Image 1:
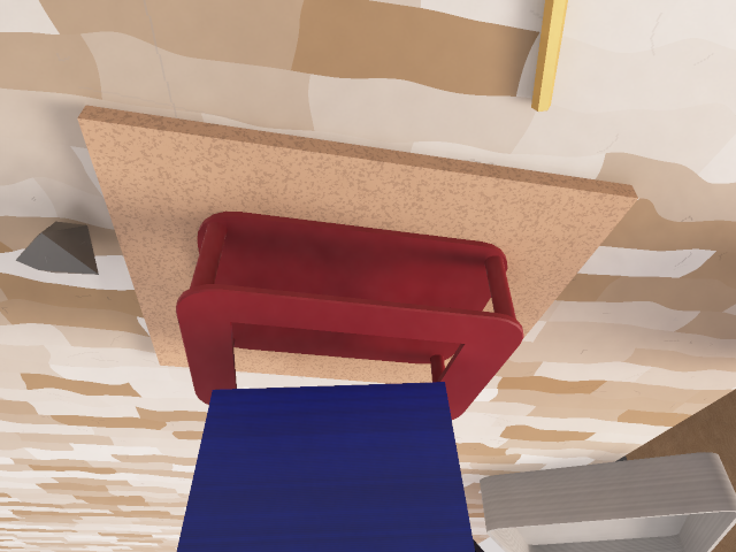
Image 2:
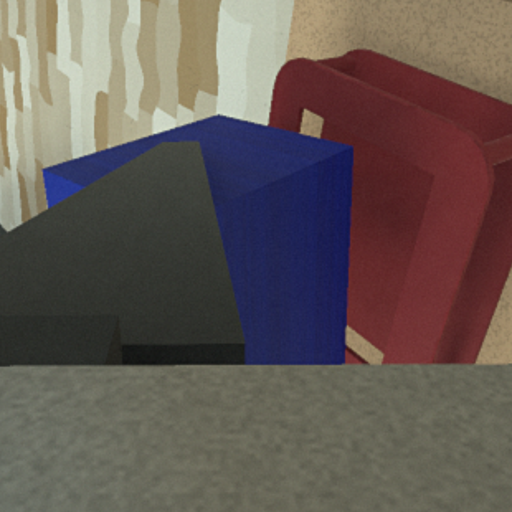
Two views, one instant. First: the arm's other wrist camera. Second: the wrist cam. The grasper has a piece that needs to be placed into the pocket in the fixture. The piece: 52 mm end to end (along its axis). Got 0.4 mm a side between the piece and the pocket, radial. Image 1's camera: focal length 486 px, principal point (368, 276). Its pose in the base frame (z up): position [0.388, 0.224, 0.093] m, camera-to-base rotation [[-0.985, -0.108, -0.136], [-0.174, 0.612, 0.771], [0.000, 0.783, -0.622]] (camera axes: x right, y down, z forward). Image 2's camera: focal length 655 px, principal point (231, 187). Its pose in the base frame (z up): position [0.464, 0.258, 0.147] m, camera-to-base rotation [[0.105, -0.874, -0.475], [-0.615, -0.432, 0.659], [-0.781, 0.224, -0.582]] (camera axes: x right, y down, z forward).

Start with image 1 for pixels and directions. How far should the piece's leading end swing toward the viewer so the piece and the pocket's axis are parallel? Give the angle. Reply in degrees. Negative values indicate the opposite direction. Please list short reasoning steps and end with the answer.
If it were straight, the piece would be seen about 69° from end-on
It's seen about 61° from end-on
Its rear end leans 69 - 61 = 8° toward the viewer, so its leading end points away from the viewer
Answer: 8
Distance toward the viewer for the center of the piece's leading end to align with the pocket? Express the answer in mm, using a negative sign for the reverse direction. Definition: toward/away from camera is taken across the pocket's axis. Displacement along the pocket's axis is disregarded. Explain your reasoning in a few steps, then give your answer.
Image 1: leading end at (333, 427), pocket at (340, 372)
Image 2: leading end at (281, 236), pocket at (338, 241)
Let g be the gap along the axis, d the offset away from image 1's camera, and s the offset to the right in image 1
s ≈ -1.2 mm
In image 1 it looks 15.0 mm out along the axis: 0.89 g + 0.46 d = 15.0
In image 2 it looks -6.4 mm across the axis (down is positive): -0.63 d + 0.77 s = -6.4
Solving: g = 12.4 mm, d = 8.7 mm
Answer: 8.7
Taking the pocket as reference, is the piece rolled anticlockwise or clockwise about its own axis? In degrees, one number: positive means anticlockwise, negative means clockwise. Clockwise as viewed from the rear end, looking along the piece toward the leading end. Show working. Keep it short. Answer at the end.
Across its leading end, its midline runs from (229, 431) to (436, 423)
Matched to the pocket, that would run from (227, 421) to (433, 432)
So it's rolled about 10° anticlockwise
Answer: 10
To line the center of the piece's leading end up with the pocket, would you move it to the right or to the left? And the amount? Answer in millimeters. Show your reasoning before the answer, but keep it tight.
Leading end at (333, 427), pocket at (340, 372)
Gap along the axis ≈ 12.4 mm
Pushed straight in, it lands at (335, 386)
Its miss has a component of 4.1 px to the left
Scale that way ≈ 3.47 px/mm
Offset = 4.1 / 3.47 = 1.2 mm
Answer: right, 1.2 mm
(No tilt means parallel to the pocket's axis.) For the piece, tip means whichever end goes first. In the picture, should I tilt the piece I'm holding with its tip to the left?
No
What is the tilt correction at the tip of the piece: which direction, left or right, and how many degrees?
Right, 2°
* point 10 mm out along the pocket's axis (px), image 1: (338, 406)
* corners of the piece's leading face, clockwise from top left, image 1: (212, 389), (444, 381), (430, 457), (243, 464)
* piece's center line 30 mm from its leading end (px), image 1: (332, 544)
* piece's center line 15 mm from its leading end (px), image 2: (241, 258)
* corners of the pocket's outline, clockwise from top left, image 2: (299, 106), (435, 175), (377, 376), (269, 288)
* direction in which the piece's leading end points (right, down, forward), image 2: [0.69, -0.29, 0.66]
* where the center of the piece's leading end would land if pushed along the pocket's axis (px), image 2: (315, 224)
